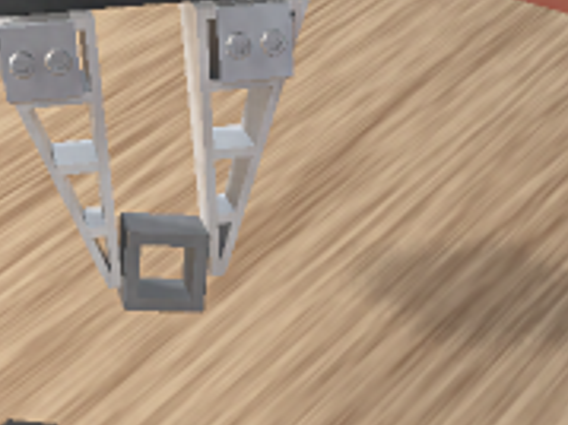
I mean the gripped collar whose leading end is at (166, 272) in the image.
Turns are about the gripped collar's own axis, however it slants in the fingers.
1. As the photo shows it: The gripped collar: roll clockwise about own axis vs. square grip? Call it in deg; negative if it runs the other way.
+9

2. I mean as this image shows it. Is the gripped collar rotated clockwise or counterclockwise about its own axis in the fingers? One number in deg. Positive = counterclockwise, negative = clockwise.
-9
